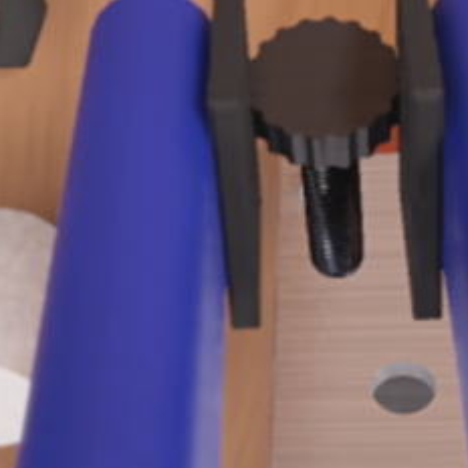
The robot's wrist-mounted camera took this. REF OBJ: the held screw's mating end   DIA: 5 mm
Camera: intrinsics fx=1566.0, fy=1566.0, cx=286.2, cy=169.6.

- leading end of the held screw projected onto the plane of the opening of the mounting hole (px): (345,398)
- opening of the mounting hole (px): (403,387)
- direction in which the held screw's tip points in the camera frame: [0.07, 0.58, 0.81]
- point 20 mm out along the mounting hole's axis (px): (401,259)
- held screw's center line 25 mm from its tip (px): (323,80)
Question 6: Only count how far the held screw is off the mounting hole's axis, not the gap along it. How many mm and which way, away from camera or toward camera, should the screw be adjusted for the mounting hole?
1.2 mm away from the camera.
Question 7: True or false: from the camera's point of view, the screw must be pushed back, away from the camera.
True
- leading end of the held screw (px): (337,256)
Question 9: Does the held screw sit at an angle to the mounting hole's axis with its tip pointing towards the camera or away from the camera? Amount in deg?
away, 7°
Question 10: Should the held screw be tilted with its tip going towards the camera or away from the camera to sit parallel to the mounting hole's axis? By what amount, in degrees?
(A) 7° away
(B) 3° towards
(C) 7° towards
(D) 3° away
C
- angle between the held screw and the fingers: 72°
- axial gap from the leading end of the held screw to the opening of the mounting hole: 22.1 mm
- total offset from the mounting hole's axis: 5.9 mm
